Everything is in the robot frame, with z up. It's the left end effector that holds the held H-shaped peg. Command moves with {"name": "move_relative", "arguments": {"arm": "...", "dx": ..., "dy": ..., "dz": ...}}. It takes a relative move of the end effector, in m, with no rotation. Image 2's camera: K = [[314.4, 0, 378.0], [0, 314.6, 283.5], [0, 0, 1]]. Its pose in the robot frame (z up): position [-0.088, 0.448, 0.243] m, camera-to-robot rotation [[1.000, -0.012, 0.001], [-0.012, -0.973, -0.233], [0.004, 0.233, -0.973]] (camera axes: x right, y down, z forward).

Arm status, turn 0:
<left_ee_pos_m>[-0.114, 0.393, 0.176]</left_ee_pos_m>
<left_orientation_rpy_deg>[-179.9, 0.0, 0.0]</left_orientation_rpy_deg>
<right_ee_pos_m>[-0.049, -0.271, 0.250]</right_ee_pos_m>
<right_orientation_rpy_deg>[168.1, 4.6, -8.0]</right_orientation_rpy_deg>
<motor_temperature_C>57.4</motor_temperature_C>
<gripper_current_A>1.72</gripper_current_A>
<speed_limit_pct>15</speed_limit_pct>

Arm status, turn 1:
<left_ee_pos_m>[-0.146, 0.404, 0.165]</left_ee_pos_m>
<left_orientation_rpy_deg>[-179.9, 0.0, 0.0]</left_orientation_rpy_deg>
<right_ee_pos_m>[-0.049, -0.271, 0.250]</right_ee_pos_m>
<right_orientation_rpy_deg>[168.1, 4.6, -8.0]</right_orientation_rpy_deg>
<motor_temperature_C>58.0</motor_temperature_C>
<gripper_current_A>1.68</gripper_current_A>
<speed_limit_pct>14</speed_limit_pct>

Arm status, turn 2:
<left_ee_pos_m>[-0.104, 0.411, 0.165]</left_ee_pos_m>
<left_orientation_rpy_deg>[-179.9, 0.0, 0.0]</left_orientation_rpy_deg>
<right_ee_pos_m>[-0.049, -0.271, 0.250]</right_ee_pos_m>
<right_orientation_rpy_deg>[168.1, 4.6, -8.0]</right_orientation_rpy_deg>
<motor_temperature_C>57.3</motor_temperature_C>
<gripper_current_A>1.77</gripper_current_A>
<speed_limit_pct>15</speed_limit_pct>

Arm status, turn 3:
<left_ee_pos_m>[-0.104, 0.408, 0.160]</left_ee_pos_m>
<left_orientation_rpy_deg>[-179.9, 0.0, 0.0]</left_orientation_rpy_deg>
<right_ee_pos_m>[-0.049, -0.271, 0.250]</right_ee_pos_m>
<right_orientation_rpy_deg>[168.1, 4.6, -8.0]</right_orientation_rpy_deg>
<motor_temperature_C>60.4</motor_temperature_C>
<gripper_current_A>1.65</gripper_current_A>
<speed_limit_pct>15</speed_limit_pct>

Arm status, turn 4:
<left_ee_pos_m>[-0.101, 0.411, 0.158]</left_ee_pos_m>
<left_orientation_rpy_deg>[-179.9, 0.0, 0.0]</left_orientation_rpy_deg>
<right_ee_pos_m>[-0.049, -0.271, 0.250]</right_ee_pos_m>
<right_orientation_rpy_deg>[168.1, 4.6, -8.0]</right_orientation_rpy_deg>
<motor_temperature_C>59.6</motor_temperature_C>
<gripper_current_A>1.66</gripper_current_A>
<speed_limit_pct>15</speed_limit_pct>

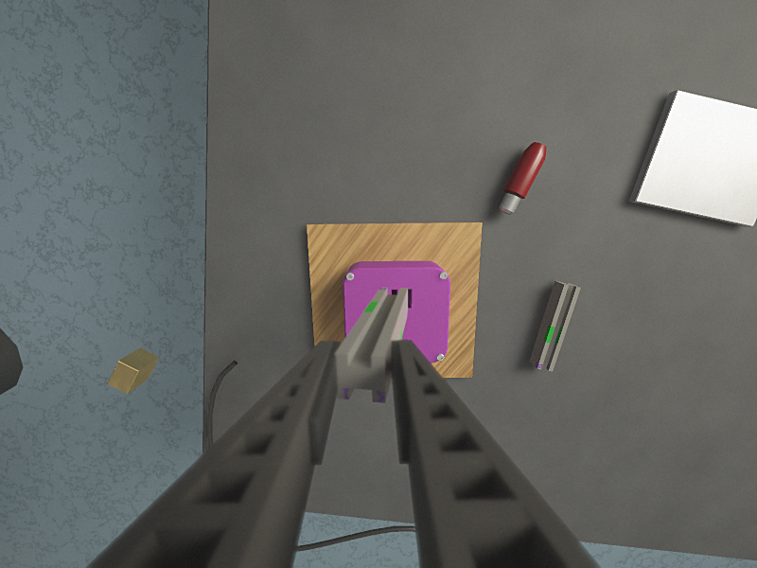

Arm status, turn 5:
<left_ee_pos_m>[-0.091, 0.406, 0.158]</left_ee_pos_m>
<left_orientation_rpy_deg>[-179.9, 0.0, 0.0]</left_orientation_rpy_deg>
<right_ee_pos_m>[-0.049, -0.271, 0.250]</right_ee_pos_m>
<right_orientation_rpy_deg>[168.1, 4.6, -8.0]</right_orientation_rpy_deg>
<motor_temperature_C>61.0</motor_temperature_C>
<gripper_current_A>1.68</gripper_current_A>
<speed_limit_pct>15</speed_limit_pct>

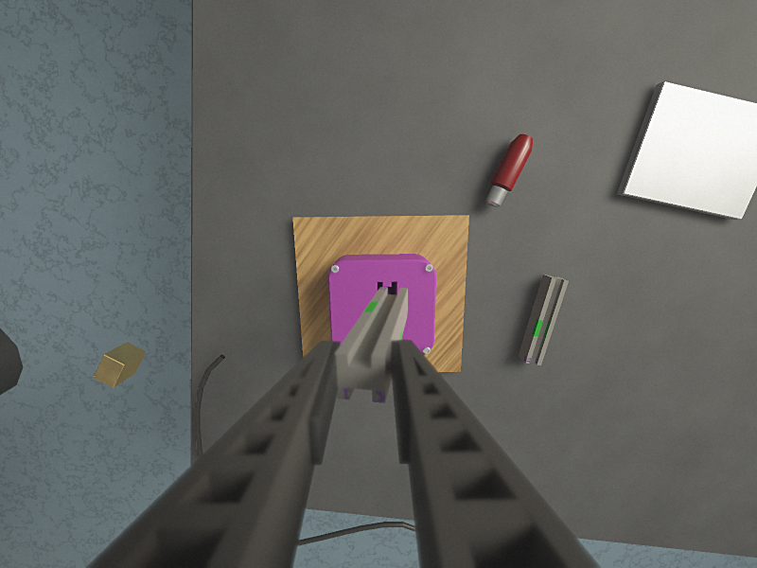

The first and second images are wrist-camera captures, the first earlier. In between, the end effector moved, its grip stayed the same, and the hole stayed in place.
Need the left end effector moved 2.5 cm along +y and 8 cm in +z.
{"name": "move_relative", "arguments": {"arm": "left", "dx": 0.000, "dy": 0.025, "dz": 0.080}}
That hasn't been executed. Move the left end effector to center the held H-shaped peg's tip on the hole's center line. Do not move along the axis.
{"name": "move_relative", "arguments": {"arm": "left", "dx": -0.002, "dy": -0.013, "dz": 0.000}}
